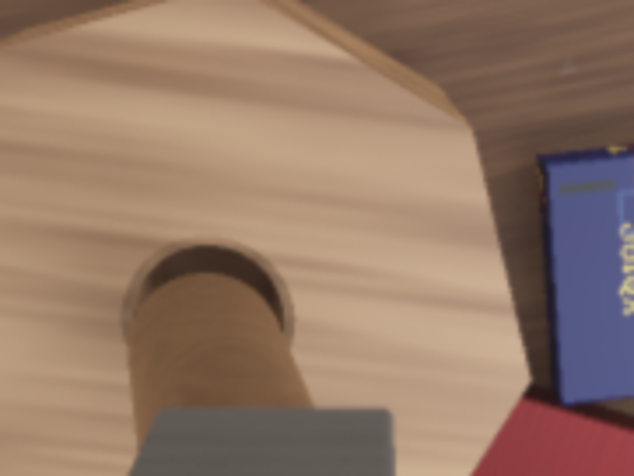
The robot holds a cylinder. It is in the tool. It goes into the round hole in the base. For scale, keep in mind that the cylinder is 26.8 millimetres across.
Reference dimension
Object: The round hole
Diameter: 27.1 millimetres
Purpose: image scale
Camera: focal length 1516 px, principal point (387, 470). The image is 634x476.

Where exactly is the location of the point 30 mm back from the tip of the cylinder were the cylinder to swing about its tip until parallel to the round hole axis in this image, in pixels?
(193, 400)
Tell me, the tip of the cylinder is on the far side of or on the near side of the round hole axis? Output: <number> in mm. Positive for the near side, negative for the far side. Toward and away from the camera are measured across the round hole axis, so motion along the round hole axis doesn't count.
-2.1
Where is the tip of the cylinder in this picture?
(204, 348)
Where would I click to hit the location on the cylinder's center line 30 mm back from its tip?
(219, 404)
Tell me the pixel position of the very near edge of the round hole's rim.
(224, 249)
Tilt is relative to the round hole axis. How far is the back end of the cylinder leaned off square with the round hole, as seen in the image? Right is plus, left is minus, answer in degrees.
7.9°
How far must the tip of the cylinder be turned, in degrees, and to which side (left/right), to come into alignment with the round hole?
7.9 degrees, right
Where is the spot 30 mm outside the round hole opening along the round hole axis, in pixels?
(198, 368)
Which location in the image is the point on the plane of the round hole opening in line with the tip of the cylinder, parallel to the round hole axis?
(208, 332)
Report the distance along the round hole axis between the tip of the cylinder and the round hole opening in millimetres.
Can't tell exactly when looking along the axis: about 0 to 15 mm. A side view would settle it.
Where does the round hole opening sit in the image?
(208, 321)
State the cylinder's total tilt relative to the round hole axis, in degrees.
7.9 degrees
